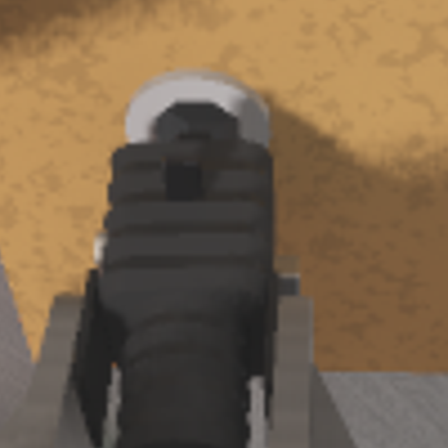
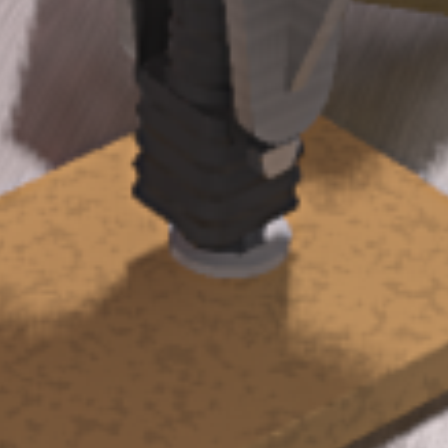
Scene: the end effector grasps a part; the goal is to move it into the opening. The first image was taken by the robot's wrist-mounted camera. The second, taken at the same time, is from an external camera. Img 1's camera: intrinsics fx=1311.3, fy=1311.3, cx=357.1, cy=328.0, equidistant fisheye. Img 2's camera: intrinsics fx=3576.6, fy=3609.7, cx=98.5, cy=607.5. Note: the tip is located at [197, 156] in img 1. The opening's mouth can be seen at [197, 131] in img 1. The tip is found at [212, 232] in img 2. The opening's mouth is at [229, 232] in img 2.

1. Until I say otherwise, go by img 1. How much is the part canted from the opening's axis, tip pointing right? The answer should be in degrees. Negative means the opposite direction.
-3

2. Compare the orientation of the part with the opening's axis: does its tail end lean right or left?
Right

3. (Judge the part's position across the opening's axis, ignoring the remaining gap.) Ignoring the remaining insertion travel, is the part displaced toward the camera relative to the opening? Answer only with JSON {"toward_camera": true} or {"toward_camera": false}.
{"toward_camera": false}

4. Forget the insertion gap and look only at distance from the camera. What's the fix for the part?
Move it toward the camera.
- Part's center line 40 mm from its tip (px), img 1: [183, 430]
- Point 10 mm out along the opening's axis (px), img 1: [190, 191]
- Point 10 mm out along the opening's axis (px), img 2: [231, 175]
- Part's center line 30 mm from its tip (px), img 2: [225, 60]
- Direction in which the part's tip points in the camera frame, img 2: [-0.04, 0.74, 0.67]
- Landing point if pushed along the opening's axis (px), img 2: [212, 240]
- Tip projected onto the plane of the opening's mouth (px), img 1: [198, 148]
